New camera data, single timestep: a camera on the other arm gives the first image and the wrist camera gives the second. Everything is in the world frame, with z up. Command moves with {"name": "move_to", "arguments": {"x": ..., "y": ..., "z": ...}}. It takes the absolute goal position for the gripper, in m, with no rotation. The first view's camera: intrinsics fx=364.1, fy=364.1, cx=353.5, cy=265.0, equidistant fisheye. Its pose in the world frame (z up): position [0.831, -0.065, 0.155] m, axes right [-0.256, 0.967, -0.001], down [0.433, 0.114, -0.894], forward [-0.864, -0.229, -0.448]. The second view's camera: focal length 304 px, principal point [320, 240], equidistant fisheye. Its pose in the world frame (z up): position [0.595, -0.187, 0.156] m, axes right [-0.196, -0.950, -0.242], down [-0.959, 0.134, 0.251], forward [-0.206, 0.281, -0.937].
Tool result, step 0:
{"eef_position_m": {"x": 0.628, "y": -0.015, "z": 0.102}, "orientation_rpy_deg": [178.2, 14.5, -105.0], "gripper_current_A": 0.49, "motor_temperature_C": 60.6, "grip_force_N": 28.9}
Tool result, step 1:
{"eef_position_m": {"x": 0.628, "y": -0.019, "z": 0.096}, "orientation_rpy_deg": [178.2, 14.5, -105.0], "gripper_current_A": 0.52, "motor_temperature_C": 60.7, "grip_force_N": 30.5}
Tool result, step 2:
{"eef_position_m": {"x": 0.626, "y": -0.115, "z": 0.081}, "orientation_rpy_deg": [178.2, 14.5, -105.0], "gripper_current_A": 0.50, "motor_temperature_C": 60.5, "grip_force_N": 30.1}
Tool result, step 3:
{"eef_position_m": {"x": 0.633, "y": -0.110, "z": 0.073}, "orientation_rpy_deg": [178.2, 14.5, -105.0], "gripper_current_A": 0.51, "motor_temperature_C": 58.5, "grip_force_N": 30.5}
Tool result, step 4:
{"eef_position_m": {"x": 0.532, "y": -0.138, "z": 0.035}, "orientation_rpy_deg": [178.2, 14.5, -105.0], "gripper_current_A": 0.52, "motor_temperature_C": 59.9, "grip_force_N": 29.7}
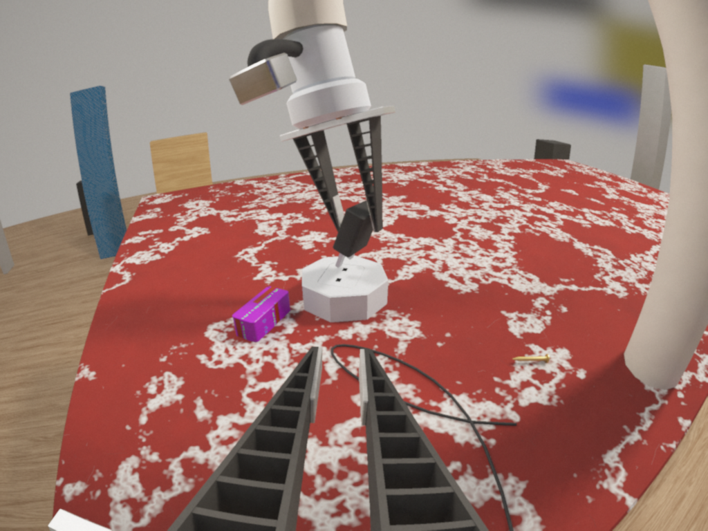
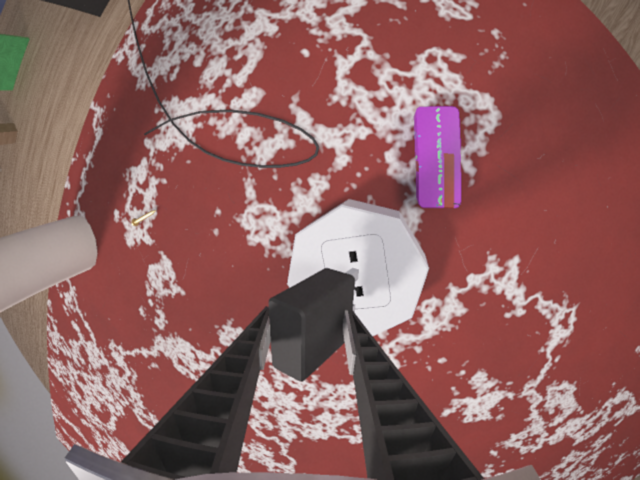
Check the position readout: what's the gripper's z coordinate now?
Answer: 0.035
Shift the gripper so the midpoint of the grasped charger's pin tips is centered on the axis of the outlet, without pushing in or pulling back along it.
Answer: {"name": "move_to", "arguments": {"x": 0.538, "y": -0.139, "z": 0.035}}
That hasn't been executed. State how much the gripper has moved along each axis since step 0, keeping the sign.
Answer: {"x": -0.096, "y": -0.123, "z": -0.067}
